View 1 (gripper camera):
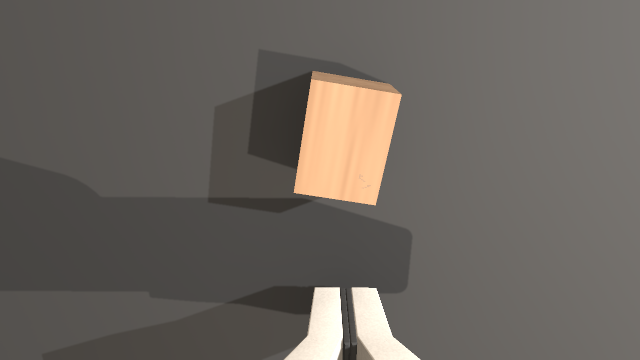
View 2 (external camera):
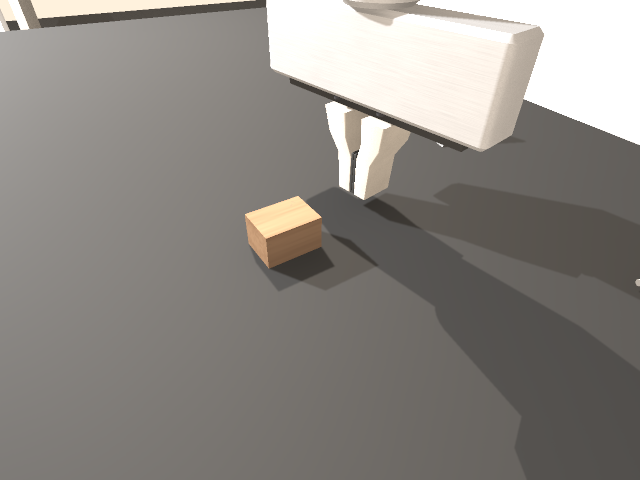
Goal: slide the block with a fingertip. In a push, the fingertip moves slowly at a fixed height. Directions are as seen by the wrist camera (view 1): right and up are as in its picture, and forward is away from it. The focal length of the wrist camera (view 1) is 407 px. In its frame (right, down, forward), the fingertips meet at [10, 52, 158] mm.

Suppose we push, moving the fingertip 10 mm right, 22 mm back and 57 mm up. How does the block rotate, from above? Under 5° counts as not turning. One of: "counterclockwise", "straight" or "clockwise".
counterclockwise
